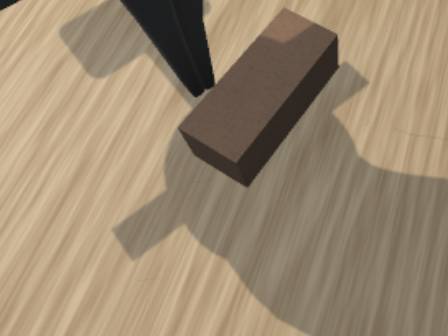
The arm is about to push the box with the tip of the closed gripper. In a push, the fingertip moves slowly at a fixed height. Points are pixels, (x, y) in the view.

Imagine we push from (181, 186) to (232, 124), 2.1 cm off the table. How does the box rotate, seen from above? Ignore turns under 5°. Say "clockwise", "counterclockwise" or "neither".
neither
